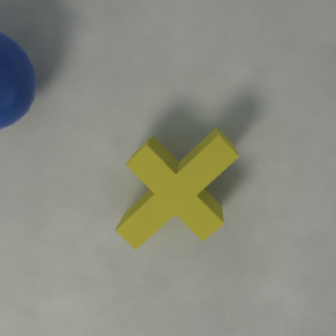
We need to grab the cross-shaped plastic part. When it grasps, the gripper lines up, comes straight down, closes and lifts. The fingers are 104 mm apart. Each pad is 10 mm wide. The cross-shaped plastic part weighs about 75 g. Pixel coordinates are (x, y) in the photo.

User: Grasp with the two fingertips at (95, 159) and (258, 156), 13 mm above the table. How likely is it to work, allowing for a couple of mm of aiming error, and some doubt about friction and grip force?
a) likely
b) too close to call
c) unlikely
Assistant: a
